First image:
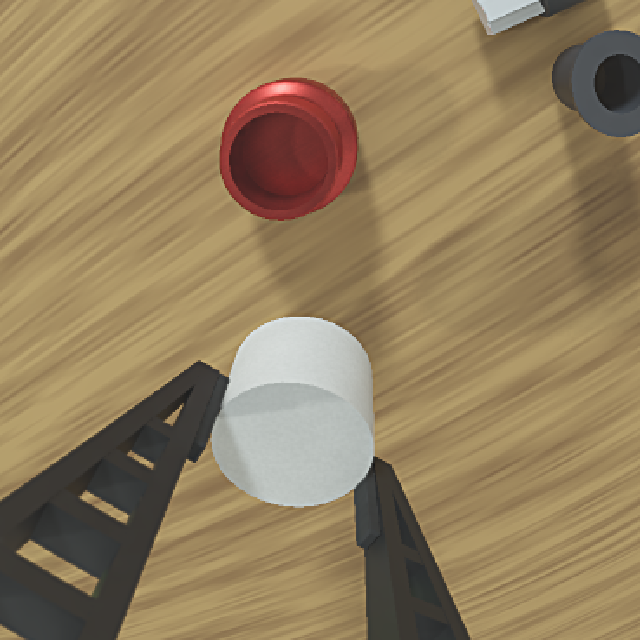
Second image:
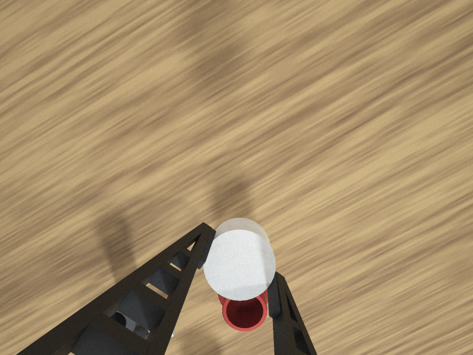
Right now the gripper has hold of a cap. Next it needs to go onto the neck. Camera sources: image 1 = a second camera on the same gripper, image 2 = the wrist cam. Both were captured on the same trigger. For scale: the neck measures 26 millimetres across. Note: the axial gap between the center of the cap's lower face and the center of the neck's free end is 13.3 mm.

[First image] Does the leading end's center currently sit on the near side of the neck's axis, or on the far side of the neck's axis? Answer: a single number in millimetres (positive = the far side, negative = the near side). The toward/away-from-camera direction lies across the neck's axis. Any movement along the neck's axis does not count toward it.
39
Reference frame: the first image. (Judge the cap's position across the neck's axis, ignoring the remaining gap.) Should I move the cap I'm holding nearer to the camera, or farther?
I should move it nearer.
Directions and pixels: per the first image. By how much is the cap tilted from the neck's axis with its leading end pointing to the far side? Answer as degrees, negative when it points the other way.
-4
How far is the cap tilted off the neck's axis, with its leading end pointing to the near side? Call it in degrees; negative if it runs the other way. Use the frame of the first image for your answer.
4
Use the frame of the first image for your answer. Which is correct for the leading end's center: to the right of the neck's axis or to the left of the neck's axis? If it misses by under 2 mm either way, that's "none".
right
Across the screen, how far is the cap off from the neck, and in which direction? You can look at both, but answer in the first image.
20 mm to the right
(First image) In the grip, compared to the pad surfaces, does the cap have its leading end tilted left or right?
left
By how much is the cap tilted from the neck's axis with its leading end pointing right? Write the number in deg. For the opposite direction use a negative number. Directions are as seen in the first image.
-2
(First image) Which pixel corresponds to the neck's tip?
(277, 162)
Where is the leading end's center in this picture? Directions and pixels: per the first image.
(302, 376)
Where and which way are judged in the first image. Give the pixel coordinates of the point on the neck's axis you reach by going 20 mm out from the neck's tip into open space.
(263, 180)
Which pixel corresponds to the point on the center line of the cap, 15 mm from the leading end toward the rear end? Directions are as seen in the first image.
(296, 419)
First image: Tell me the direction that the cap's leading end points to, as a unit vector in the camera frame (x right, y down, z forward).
[0.11, -0.38, 0.92]
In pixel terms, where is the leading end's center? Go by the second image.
(239, 247)
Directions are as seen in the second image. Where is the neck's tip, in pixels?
(244, 311)
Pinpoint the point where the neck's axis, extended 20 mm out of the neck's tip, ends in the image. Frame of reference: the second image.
(245, 336)
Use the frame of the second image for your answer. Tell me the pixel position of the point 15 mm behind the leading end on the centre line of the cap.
(239, 257)
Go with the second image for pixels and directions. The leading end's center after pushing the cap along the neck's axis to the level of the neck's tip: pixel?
(239, 237)
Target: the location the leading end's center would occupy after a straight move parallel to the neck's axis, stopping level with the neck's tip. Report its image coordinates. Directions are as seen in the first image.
(307, 349)
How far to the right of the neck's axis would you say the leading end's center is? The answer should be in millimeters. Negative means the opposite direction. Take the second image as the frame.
-2
